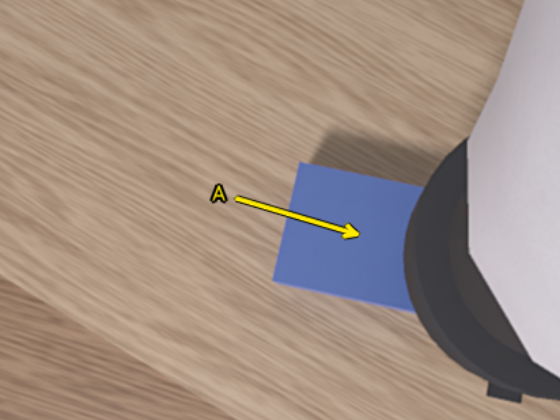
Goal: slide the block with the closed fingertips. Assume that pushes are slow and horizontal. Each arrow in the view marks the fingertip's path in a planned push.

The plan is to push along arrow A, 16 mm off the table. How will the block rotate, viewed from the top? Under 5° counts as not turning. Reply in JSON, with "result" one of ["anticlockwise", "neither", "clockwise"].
{"result": "neither"}
